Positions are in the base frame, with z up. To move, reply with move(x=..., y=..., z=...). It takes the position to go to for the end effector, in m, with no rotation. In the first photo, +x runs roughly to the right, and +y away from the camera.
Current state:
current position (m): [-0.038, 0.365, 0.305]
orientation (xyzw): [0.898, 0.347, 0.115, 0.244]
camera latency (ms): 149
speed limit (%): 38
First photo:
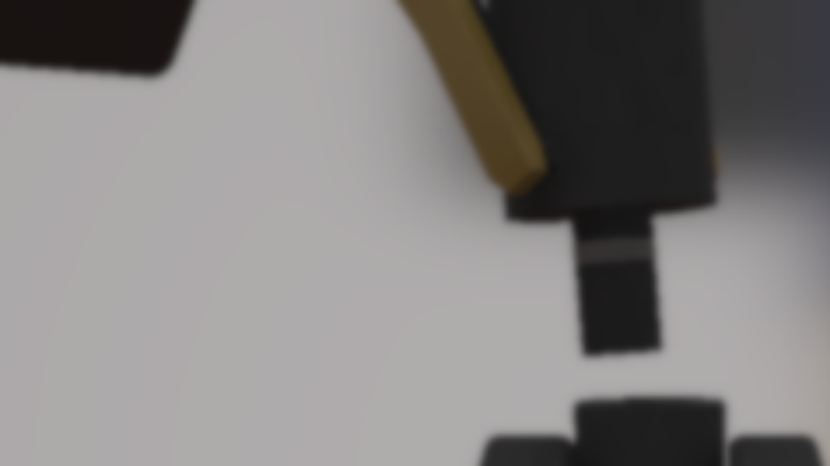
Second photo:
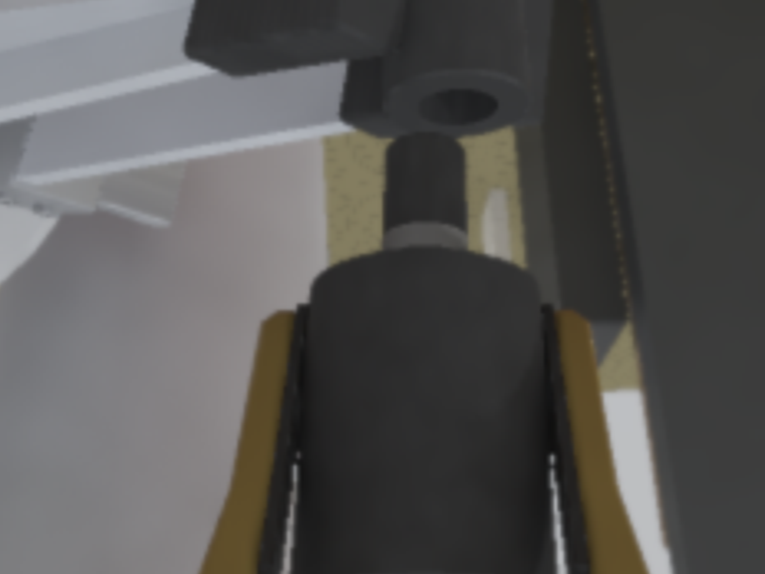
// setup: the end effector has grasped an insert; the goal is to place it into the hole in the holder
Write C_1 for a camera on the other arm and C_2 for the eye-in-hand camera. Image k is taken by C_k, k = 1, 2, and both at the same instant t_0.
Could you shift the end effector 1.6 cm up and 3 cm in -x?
move(x=-0.068, y=0.365, z=0.321)
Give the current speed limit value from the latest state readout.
38%
